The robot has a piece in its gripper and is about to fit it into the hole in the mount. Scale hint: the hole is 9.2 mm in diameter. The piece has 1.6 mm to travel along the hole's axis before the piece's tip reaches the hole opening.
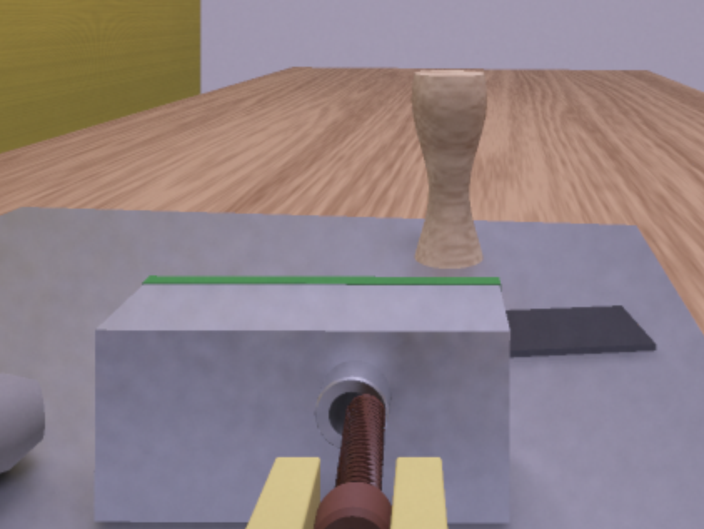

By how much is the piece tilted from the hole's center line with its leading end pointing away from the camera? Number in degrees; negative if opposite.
0
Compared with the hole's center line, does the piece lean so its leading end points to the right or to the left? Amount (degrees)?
left, 2°
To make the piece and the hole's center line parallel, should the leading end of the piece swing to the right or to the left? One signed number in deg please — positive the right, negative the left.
2
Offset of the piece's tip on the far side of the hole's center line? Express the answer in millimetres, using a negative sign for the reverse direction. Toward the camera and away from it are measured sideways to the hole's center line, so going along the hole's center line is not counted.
-1.6
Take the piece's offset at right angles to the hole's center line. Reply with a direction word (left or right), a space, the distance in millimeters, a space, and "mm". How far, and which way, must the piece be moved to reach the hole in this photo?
left 2.7 mm
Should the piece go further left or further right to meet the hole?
left
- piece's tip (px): (365, 413)
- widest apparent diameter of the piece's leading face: 39 px
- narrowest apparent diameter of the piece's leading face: 38 px
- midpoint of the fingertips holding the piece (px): (358, 505)
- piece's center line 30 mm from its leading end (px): (354, 521)
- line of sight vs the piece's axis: 29°
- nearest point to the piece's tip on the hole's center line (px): (350, 419)
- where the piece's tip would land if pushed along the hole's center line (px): (366, 409)
